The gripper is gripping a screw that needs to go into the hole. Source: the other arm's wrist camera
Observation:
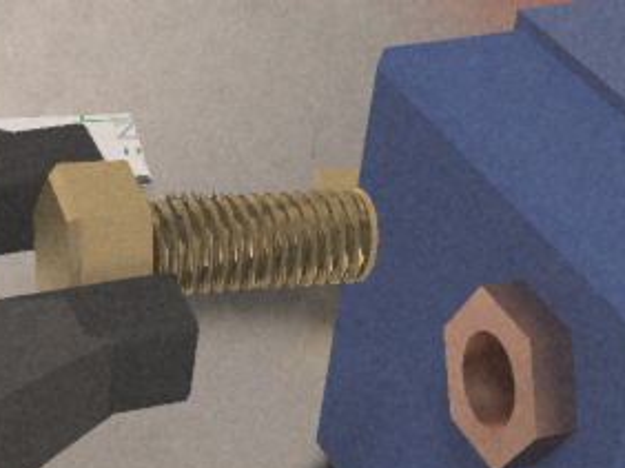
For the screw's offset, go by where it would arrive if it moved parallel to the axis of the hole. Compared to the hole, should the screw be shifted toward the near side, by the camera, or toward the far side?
Toward the near side, 2 mm.
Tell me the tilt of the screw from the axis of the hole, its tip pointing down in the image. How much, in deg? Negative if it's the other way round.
5
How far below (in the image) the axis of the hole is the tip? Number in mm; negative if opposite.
-17
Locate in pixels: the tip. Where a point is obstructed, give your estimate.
x=359, y=234
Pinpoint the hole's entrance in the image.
x=488, y=380
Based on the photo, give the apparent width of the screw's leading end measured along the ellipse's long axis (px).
93
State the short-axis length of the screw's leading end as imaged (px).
39
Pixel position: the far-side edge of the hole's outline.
x=463, y=382
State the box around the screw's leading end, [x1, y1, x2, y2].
[340, 187, 379, 280]
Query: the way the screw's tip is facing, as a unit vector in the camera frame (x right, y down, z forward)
[0.97, -0.11, 0.22]
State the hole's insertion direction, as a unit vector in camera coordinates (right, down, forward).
[0.96, -0.19, 0.23]
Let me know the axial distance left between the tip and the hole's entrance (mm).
11
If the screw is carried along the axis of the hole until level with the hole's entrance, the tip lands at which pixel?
x=457, y=218
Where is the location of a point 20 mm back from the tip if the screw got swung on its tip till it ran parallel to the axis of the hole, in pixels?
x=180, y=262
